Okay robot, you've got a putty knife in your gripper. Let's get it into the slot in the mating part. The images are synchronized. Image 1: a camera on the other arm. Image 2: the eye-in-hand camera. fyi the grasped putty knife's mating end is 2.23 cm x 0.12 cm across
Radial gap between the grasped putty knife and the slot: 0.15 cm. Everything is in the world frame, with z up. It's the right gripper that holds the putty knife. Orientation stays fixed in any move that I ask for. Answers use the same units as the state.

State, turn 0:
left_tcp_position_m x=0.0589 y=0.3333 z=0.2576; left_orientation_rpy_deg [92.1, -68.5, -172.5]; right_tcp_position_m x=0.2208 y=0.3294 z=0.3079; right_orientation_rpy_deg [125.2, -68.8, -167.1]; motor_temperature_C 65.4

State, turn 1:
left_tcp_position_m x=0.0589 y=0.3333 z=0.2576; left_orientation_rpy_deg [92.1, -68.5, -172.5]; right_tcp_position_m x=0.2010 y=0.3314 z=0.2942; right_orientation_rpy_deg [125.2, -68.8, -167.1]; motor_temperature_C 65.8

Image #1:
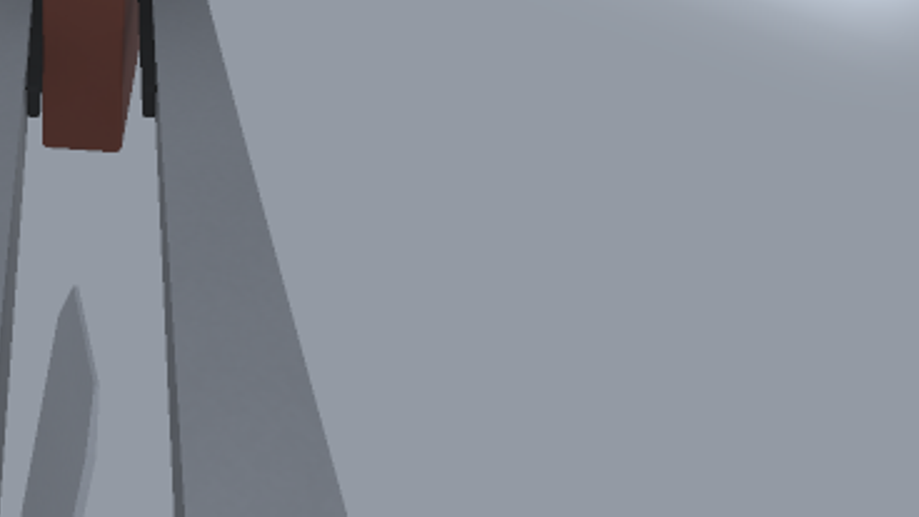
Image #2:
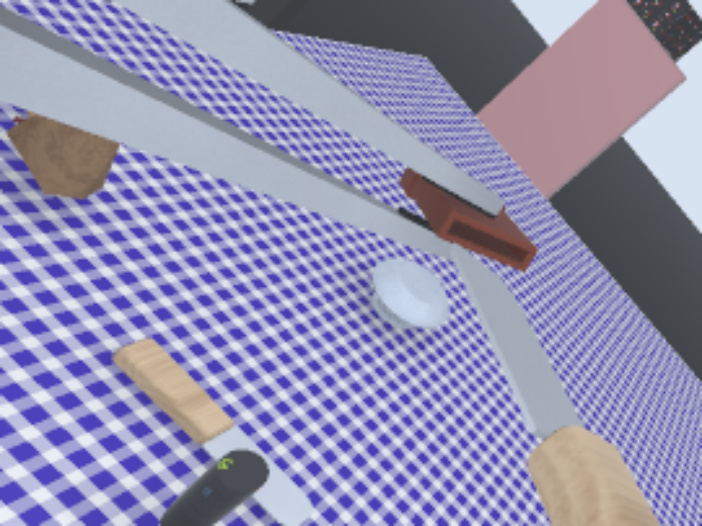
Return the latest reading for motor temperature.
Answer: 65.8 C
